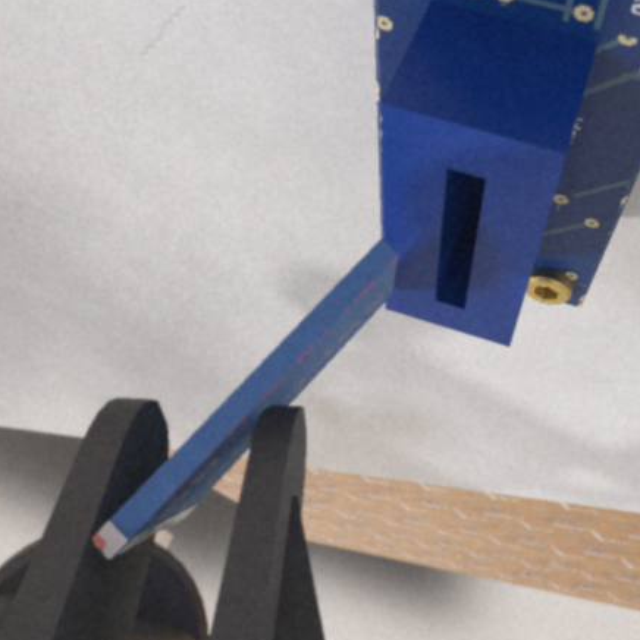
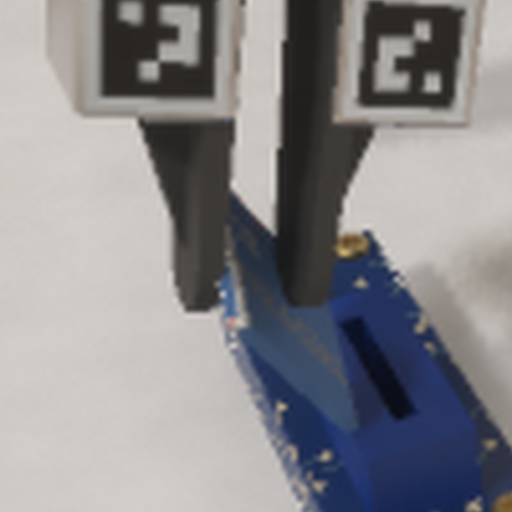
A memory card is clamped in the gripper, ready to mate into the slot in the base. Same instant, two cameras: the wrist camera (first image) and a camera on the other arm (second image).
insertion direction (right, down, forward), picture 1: [0.29, -0.77, 0.57]
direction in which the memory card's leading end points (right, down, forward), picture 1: [0.66, -0.70, 0.28]
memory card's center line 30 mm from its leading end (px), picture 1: (161, 509)
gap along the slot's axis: 4.0 mm
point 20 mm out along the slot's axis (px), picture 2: (358, 251)
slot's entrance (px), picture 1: (457, 248)
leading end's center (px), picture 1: (388, 269)
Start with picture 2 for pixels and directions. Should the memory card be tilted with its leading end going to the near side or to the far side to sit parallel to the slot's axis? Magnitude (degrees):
near side, 18.7 degrees
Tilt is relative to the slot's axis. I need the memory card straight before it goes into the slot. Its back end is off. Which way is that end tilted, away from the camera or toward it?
Toward the camera.
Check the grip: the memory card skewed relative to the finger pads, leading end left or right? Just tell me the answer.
right
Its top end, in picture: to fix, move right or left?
right
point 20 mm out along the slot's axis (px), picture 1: (390, 433)
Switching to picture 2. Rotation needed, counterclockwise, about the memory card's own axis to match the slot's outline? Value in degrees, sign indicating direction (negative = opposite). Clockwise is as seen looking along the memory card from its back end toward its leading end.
11.8
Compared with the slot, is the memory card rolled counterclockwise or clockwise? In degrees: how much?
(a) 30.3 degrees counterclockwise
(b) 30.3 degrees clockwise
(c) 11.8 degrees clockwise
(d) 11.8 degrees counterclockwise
c
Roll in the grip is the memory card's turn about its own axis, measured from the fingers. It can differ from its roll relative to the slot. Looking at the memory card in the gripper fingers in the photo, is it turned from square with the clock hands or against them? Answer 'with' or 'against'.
with
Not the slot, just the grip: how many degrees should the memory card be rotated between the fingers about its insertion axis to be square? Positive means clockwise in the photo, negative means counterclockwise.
-2.4°
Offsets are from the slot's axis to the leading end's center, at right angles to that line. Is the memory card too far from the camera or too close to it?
Too close to the camera, by 2.6 mm.
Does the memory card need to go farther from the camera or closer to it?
Farther from the camera, by 2.6 mm.
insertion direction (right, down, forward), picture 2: [0.03, 0.76, 0.65]
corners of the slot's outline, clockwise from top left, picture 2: (338, 322), (361, 315), (418, 413), (394, 421)
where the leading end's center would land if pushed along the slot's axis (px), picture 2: (340, 383)
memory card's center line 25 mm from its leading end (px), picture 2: (247, 272)
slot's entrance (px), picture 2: (376, 366)
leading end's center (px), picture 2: (336, 361)
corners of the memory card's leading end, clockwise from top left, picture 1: (382, 236), (400, 252), (392, 294), (379, 282)
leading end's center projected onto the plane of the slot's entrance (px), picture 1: (401, 238)
